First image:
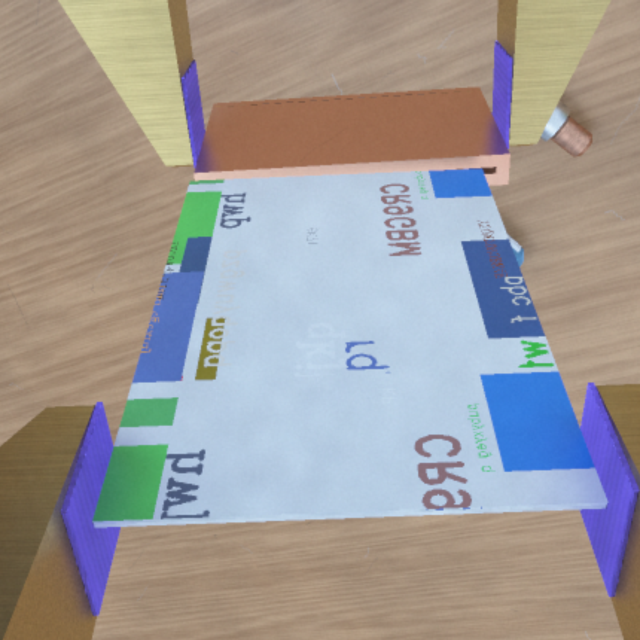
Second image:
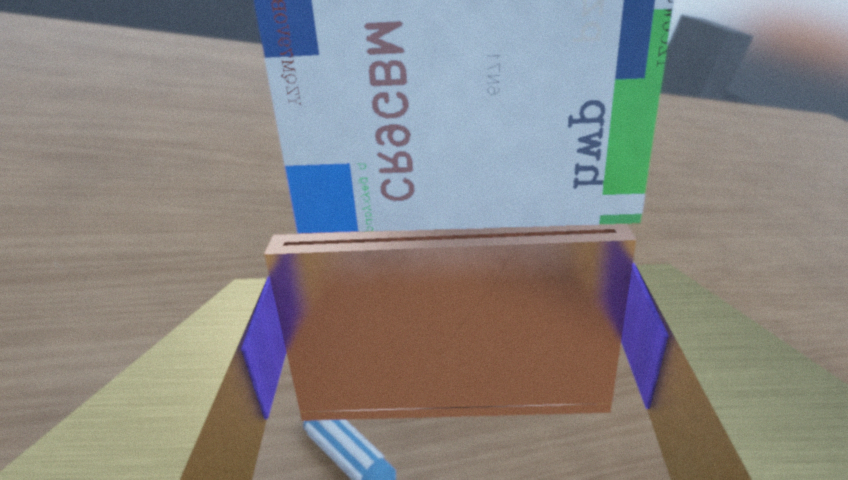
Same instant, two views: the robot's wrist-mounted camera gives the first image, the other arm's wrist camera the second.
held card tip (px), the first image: (335,176)
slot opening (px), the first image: (352,178)
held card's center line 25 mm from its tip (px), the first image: (338,240)
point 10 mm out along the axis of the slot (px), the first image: (353,202)
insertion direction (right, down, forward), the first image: [-0.01, -0.58, 0.81]
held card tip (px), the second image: (466,227)
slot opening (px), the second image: (447,237)
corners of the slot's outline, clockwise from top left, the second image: (289,241), (608,229), (610,233), (288,245)
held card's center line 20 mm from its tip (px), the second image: (463,104)
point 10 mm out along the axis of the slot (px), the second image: (445,181)
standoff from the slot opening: 3 mm
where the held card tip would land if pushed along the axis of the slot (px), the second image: (466,242)
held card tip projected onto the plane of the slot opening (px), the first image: (335,170)

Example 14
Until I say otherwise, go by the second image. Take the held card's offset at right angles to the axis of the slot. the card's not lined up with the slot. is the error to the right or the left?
to the right

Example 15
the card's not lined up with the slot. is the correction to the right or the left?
to the left

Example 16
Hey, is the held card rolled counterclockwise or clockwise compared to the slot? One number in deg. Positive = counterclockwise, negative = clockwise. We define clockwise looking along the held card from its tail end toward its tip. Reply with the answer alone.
-1

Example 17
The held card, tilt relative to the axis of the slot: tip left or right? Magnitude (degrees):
0°

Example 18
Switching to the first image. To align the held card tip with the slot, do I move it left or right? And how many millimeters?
3 mm right

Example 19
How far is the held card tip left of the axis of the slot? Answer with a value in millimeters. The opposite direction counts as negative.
3
